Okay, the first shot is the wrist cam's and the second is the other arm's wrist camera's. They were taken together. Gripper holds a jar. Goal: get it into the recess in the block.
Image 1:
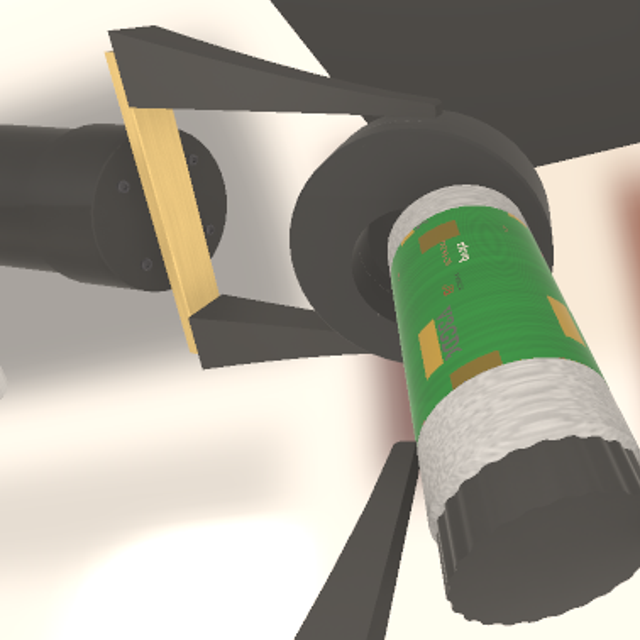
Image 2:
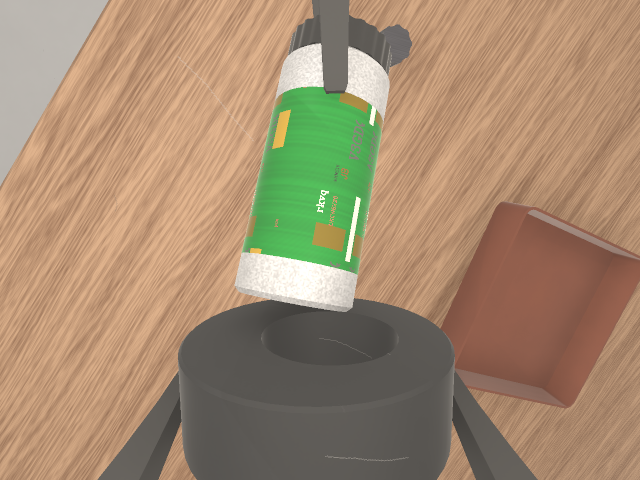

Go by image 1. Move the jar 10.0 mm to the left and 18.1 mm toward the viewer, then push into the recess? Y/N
No. That move goes the wrong way. Tilt the jar's rear end 18° to the left and 6° toward the viewer, pivoting on its leading end. Move the jar 10.0 mm to the left and 18.1 mm away from the viewer. Then guide it straight in.
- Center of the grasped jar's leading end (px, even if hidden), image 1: (458, 242)
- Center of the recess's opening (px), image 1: (419, 270)
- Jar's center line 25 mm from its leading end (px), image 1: (473, 289)
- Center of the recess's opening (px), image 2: (329, 333)
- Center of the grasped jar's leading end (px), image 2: (292, 301)
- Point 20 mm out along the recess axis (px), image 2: (329, 278)
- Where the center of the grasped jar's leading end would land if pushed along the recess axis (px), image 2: (293, 318)
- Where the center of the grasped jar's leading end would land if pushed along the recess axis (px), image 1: (460, 234)
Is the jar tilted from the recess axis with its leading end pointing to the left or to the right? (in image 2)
Left
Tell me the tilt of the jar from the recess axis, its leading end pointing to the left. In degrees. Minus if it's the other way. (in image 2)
11
